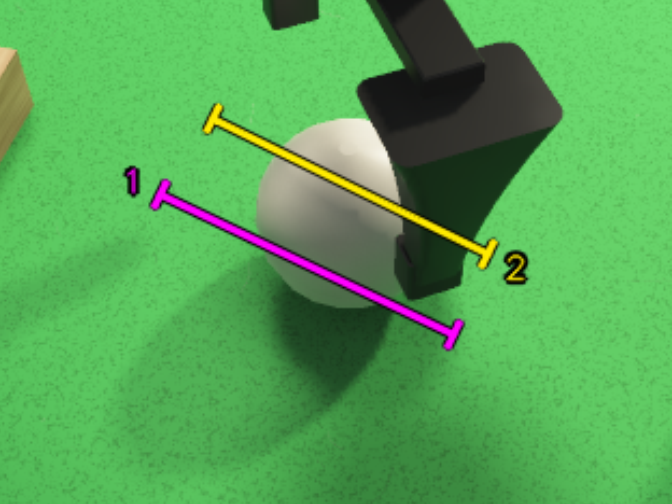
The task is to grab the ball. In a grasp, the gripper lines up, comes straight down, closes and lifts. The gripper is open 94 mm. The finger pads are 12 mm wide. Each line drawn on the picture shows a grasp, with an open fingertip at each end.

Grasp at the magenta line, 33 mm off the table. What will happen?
It slips out as the fingers close.
